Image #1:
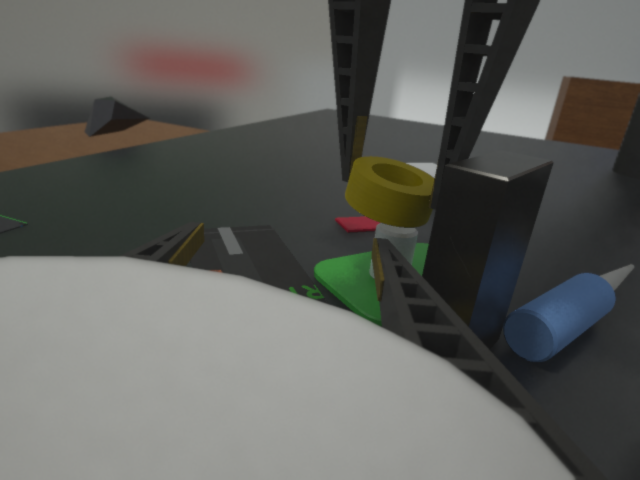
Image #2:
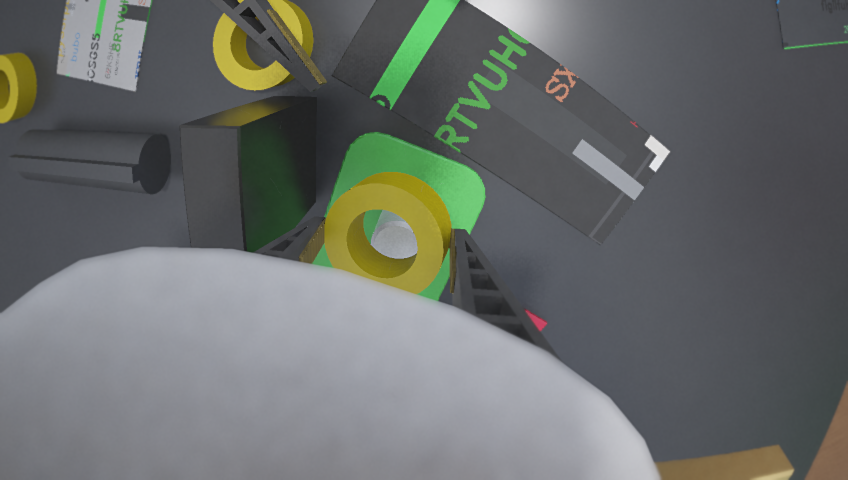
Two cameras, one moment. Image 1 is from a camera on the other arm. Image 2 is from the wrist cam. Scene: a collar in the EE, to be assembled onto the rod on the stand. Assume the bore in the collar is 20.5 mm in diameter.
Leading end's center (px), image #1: [386, 205]
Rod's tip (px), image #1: [397, 226]
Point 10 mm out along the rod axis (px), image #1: [401, 204]
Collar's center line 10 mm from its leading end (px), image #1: [394, 183]
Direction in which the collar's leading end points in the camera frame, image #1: [-0.23, 0.84, 0.49]
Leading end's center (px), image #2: [395, 227]
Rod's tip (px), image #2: [396, 247]
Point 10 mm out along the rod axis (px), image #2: [393, 260]
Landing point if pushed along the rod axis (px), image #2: [398, 214]
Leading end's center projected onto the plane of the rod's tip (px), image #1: [382, 233]

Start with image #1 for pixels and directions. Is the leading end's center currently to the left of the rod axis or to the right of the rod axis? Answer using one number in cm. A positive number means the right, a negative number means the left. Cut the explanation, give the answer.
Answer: -0.59

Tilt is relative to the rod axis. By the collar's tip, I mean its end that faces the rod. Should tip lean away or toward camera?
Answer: toward

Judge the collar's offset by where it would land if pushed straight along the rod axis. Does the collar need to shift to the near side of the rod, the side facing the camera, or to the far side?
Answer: far

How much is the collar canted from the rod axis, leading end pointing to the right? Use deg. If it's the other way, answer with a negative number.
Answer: -9.1

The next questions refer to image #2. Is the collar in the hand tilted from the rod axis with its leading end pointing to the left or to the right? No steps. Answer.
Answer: Right
